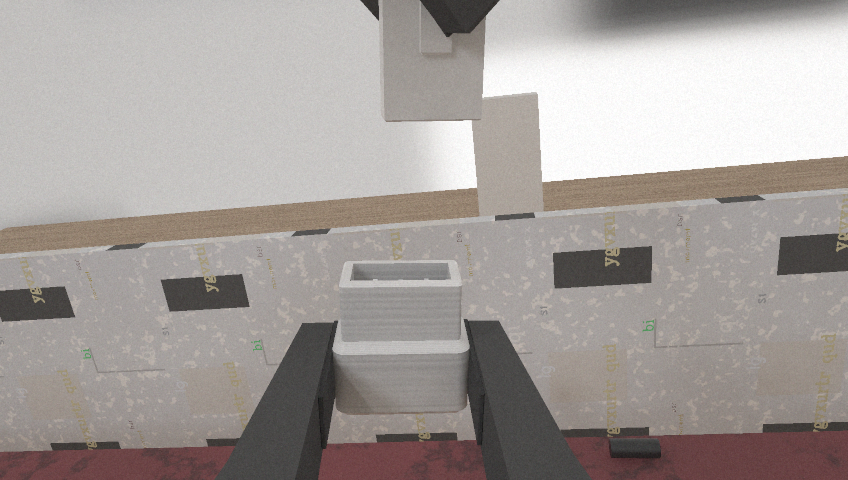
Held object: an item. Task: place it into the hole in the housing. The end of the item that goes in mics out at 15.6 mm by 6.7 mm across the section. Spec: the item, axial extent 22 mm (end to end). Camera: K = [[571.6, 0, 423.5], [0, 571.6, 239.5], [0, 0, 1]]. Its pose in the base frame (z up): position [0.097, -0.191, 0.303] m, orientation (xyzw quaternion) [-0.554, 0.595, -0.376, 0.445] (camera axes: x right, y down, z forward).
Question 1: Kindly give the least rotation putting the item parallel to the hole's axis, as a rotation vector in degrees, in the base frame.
[0, 0, 0]

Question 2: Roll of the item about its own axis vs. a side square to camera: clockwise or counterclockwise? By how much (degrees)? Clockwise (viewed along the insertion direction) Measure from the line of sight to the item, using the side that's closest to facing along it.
counterclockwise, 10°

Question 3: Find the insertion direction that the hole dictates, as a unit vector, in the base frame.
[0.02, 0.12, -0.99]

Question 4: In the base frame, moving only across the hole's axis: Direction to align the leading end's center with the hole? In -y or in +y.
+y

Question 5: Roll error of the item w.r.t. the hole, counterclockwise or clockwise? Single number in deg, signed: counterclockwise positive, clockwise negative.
7

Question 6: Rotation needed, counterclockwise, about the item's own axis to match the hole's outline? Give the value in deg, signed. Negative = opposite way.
-7

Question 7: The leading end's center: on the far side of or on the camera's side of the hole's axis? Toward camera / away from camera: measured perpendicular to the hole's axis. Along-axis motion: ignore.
far side

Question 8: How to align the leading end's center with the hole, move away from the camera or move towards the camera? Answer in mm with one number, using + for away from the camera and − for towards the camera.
-9

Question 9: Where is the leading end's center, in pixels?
(430, 118)

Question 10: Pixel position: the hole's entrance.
(400, 271)

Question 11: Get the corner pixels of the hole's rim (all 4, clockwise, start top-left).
(353, 263), (447, 262), (451, 279), (349, 280)

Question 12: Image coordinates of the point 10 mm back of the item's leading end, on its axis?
(430, 54)

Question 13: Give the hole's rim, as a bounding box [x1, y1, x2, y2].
[349, 262, 451, 280]

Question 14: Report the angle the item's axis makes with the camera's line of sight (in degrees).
82°

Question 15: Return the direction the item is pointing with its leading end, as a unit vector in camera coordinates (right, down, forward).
[-0.01, 0.94, 0.34]

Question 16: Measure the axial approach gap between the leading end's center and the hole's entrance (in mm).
24 mm

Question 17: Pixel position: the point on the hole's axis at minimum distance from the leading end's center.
(399, 126)

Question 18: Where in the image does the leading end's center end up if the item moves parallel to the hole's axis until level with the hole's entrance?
(428, 252)

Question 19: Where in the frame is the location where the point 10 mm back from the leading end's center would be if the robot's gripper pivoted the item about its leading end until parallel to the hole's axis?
(430, 54)

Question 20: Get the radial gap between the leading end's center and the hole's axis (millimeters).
10 mm
